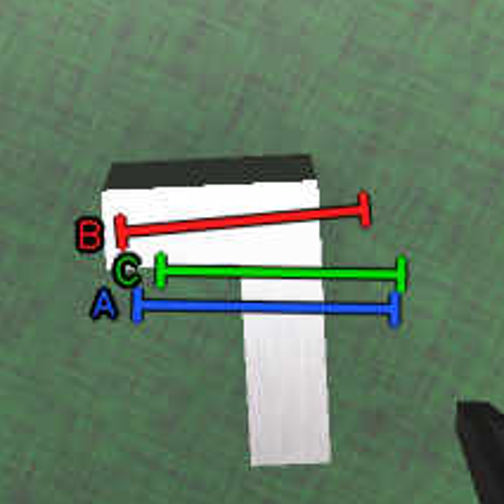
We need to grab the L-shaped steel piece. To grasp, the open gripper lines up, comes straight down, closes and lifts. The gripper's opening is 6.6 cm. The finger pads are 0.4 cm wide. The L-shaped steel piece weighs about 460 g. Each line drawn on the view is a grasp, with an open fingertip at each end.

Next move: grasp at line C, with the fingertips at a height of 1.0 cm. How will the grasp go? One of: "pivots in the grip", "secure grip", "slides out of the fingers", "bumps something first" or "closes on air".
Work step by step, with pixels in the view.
Open fingertips: [160, 270] and [401, 274]
Way in: clear.
The fingers overlap it by 1.5 cm from their tips.
Width at the pads: 2.0 cm
Once gripped, the pads press on it head-on.
Weight: about 460 g
Center of mass: [247, 276], 0.8 cm horizontally from the middle of where it's gripped
The pads can hold that.
Answer: secure grip
